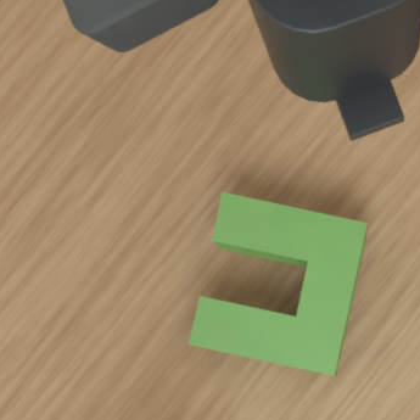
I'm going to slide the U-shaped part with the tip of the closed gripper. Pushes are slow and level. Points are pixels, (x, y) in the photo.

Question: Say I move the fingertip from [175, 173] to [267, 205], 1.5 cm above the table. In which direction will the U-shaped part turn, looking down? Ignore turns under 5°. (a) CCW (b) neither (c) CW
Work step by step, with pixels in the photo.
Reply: In the photo, it goes mostly right.
The center of mass is at [288, 288].
The push's line passes above the center of mass.
Pushing right, above the center of mass, turns it clockwise.
Answer: c
